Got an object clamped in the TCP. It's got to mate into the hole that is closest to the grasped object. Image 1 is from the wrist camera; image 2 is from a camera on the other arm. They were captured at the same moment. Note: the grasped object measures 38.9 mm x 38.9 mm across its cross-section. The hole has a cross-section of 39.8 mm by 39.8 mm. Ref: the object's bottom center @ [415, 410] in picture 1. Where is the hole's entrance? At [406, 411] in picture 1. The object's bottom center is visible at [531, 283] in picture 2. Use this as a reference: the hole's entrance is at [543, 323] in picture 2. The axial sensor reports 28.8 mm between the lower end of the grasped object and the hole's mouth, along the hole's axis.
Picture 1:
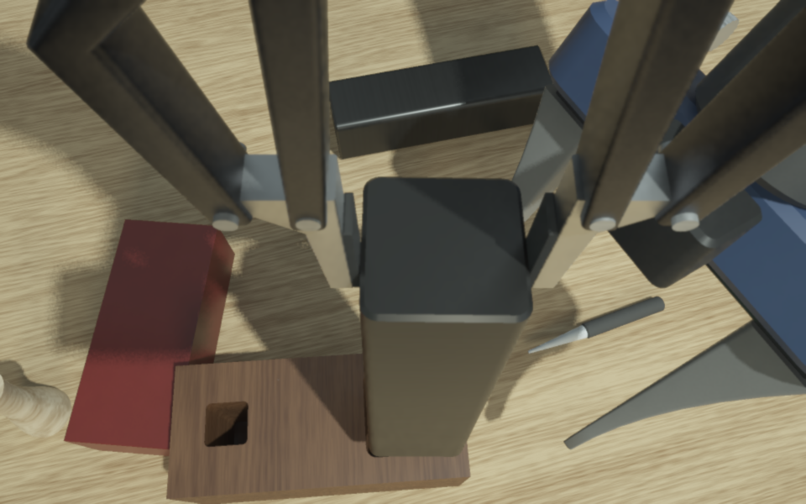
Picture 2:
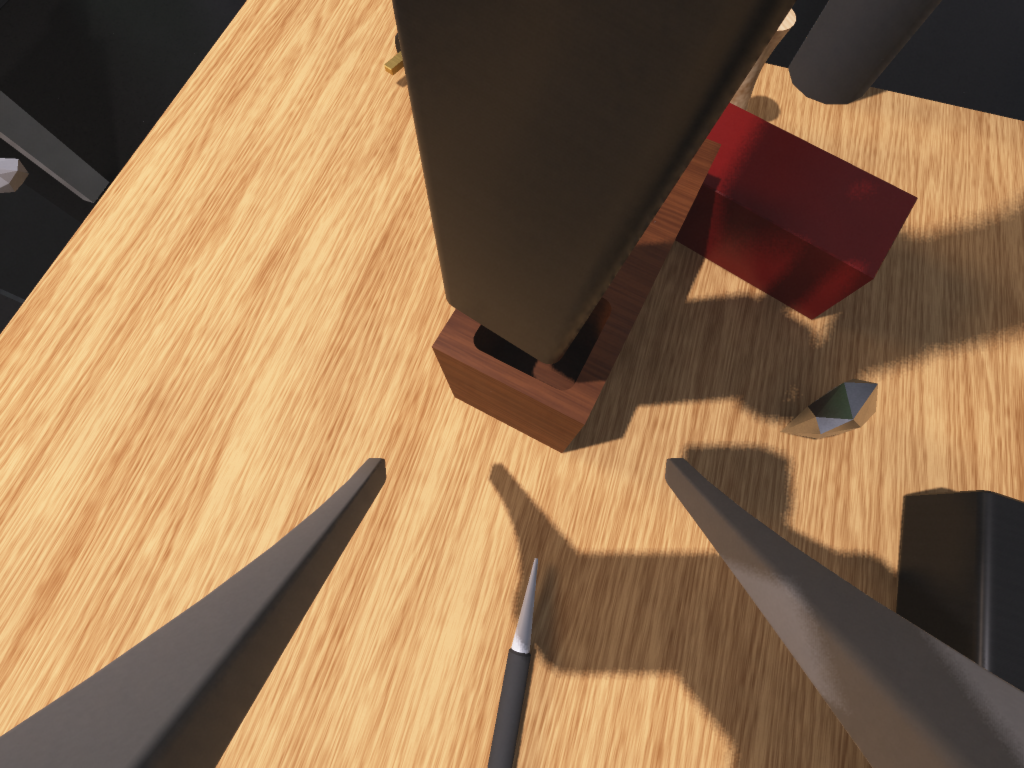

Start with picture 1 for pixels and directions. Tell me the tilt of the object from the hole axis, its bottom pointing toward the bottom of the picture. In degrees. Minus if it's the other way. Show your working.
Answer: Bottom at [415, 410]
50 mm back along its center line: [422, 372]
If it were straight, that would be at [418, 385]
The difference has a component of 14.0 px toward the top of the picture
At about 2.8 px/mm, that's 14.0 / 2.8 = 5.0 mm
Its top leans asin(5.0 / 50) = 6° that way, so its bottom points toward the bottom of the picture
Final answer: 6
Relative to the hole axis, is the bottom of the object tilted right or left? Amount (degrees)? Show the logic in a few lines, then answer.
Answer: Bottom at [415, 410]
50 mm back along its center line: [422, 372]
If it were straight, that would be at [418, 385]
The difference has a component of 4.3 px right
At about 2.81 px/mm, that's 4.3 / 2.81 = 1.5 mm
Its top leans asin(1.5 / 50) = 2° that way, so its bottom points left
Final answer: Left, 2°
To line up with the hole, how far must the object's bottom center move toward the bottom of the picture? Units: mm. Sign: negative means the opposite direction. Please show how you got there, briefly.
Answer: Bottom at [415, 410], hole at [406, 411]
Gap along the axis ≈ 28.8 mm
Pushed straight in, it lands at [414, 420]
Its miss has a component of 9.8 px toward the bottom of the picture
Scale that way ≈ 2.18 px/mm
Offset = 9.8 / 2.18 = 4.5 mm
Final answer: -4.5
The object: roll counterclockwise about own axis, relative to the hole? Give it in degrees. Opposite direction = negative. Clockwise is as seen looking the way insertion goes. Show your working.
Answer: Across its bottom, its midline runs from [372, 409] to [458, 410]
Matched to the hole, that would run from [372, 412] to [458, 407]
So it's rolled about 4° clockwise
Final answer: -4
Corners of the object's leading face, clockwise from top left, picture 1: [373, 368], [456, 369], [460, 454], [371, 454]
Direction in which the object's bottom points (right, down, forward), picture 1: [-0.03, 0.49, 0.87]
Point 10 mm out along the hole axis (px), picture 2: [545, 311]
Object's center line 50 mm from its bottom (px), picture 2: [562, 162]
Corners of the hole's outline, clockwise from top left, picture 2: [520, 259], [615, 303], [568, 395], [468, 344]
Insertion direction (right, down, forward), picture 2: [0.00, 0.30, 0.95]
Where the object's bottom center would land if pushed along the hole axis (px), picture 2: [527, 325]
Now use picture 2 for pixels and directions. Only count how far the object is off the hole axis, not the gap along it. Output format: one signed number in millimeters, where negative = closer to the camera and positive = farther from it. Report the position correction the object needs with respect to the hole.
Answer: 1.4
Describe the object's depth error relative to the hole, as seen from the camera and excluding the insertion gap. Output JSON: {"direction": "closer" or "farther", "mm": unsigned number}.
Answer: {"direction": "closer", "mm": 1.4}
